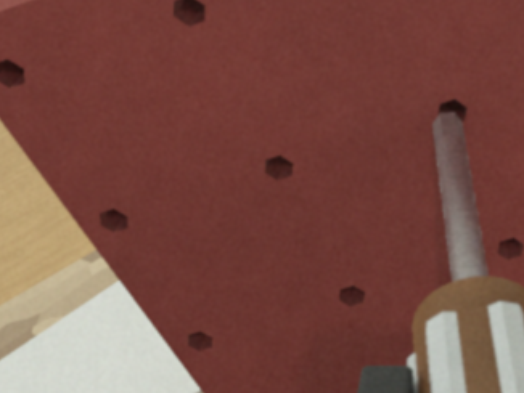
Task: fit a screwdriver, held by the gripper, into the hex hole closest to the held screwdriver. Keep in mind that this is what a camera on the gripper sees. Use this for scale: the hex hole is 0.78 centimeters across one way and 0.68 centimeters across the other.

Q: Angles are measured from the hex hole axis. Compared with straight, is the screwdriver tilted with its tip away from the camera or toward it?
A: It's tilted with its tip toward the camera.
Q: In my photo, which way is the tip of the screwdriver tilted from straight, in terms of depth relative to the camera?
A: Toward the camera
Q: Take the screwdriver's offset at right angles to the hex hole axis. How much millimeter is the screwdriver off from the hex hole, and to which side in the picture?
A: 1.2 mm to the left
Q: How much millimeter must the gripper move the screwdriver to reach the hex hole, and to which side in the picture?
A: 1.2 mm to the right
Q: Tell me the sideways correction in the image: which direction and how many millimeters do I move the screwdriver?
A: Right, 1.2 mm
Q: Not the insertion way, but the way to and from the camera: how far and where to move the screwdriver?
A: 1.4 mm closer to the camera
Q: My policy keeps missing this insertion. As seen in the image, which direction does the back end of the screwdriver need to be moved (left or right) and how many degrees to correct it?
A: Left, 5 degrees
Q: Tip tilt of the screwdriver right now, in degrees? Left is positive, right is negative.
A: +5°
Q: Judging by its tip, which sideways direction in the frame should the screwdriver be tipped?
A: Right
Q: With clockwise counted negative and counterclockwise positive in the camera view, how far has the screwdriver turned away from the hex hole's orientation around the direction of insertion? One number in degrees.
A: -19°
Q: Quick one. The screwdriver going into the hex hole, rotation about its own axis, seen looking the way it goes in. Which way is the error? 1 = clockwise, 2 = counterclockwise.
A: 1
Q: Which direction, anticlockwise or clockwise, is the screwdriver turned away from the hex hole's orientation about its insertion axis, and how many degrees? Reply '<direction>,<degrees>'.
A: clockwise,19
